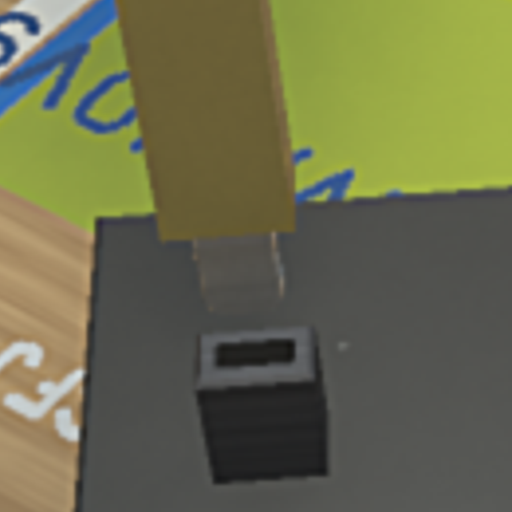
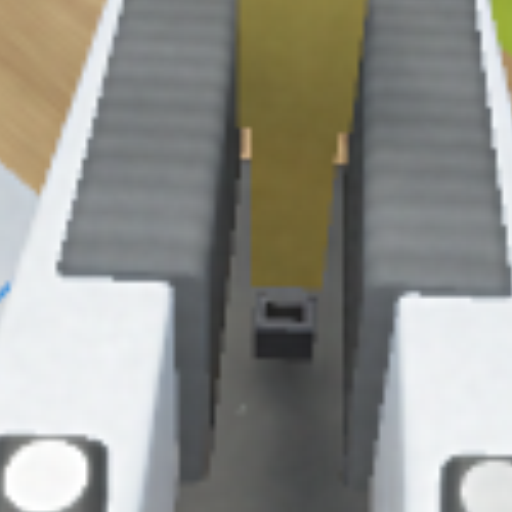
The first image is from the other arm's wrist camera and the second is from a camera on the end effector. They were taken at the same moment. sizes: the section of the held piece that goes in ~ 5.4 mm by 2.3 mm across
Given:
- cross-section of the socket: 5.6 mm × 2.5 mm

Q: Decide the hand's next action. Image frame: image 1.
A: It's lined up and straight, so push it straight in.
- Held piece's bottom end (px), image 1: (246, 305)
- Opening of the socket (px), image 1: (254, 353)
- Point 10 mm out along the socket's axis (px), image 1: (237, 253)
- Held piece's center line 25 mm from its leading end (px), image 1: (199, 32)
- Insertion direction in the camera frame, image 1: [0.04, 0.73, 0.68]
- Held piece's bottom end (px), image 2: (285, 296)
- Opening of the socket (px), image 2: (285, 312)
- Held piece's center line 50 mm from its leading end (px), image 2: (297, 90)
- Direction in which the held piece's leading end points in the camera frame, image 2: [-0.06, 0.55, 0.83]
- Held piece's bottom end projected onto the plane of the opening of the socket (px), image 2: (285, 311)
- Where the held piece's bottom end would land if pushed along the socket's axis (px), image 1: (254, 354)
